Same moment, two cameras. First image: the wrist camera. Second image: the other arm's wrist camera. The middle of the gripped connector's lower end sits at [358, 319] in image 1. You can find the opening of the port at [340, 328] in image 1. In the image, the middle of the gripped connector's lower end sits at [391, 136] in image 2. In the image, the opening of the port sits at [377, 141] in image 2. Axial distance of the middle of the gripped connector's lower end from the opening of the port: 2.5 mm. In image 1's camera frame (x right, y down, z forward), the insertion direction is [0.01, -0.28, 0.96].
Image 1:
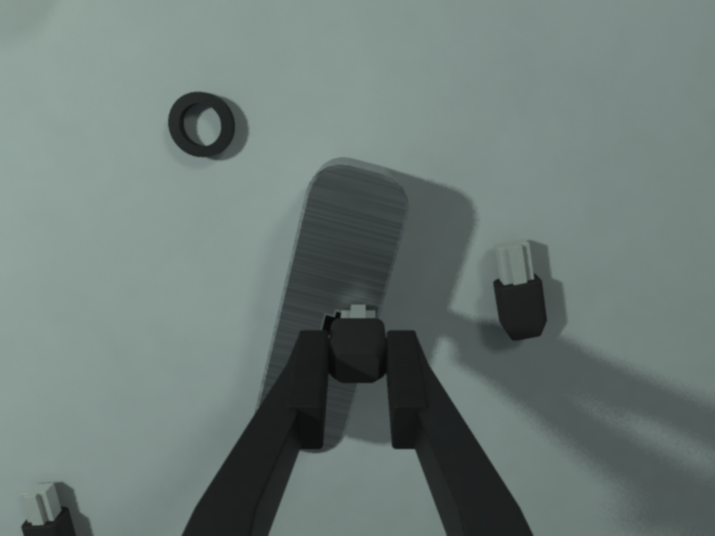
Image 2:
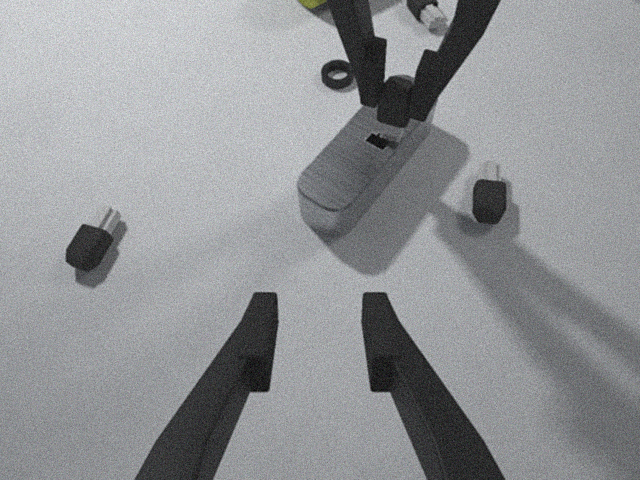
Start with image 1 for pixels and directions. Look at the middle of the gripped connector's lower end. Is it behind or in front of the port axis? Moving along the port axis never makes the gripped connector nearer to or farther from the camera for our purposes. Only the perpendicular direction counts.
In front

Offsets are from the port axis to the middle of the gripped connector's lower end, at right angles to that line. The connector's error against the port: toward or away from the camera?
Toward

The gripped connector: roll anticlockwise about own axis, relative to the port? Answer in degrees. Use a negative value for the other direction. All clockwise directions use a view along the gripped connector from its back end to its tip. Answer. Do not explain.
14

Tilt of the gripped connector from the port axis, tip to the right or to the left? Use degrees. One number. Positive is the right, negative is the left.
0
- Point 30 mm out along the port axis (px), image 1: [336, 366]
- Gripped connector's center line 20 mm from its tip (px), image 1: [357, 342]
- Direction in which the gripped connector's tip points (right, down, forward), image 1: [0.01, -0.27, 0.96]
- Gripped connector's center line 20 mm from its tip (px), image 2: [394, 110]
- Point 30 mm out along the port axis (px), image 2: [381, 103]
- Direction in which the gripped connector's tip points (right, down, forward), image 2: [0.04, 0.47, 0.88]
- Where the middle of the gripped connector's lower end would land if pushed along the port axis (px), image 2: [390, 138]
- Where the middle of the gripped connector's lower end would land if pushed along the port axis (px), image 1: [358, 316]
